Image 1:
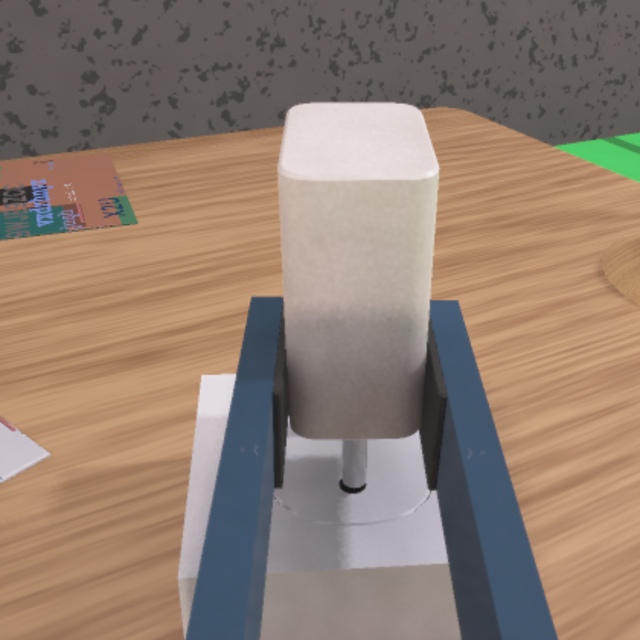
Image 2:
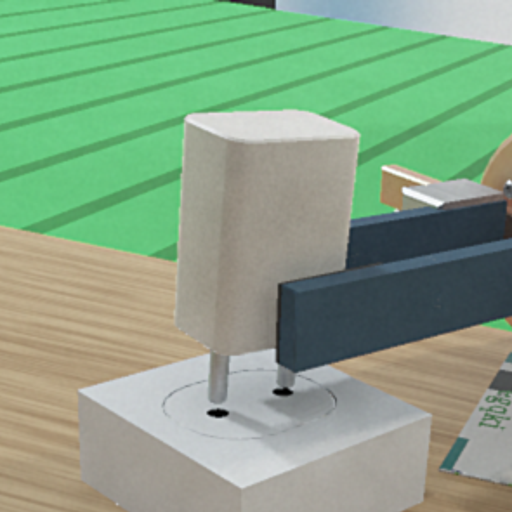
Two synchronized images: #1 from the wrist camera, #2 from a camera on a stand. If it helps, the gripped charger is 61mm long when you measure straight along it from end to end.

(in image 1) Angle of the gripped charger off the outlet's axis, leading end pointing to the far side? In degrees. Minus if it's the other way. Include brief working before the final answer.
Leading end at x=353, y=445
50 mm back along its center line: x=355, y=205
If it were straight, that would be at x=364, y=201
The difference has a component of 4.4 px to the near side
At about 2.36 px/mm, that's 4.4 / 2.36 = 1.9 mm
Its upper end leans asin(1.9 / 50) = 2° that way, so its leading end points to the far side
Answer: +2

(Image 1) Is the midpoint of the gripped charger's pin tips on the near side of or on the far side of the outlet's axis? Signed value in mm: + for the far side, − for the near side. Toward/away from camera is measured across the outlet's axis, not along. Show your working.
Image 1: leading end at x=353, y=445, outlet at x=347, y=450
Image 2: leading end at x=251, y=392, outlet at x=251, y=402
Let g be the gap along the axis, d the offset away from image 1's camera, and s the offset to the right in image 1
s ≈ 1.1 mm
In image 1 it looks 0.9 mm out along the axis: 0.77 g + 0.64 d = 0.9
In image 2 it looks 2.3 mm out along the axis: 0.9 g - 0.23 d + 0.36 s = 2.3
Solving: g = 1.9 mm, d = -0.9 mm
Answer: -0.9

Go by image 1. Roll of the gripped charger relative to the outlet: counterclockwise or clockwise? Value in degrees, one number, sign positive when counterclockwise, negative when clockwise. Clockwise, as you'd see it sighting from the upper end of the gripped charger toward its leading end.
-5

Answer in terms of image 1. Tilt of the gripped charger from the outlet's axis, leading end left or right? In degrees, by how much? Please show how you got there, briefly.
Leading end at x=353, y=445
50 mm back along its center line: x=355, y=205
If it were straight, that would be at x=364, y=201
The difference has a component of 8.8 px left
At about 6.31 px/mm, that's 8.8 / 6.31 = 1.4 mm
Its upper end leans asin(1.4 / 50) = 2° that way, so its leading end points right
Answer: right, 2°
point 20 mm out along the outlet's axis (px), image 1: x=351, y=364
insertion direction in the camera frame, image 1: [-0.04, 0.87, 0.50]
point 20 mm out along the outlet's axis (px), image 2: x=253, y=320
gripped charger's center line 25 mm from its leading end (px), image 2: x=260, y=289
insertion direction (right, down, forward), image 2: [-0.10, 0.90, 0.43]
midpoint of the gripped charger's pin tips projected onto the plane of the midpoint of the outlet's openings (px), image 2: x=251, y=399
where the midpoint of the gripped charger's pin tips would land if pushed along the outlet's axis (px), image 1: x=352, y=453

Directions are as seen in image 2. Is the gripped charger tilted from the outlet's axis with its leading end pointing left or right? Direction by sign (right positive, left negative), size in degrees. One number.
-3
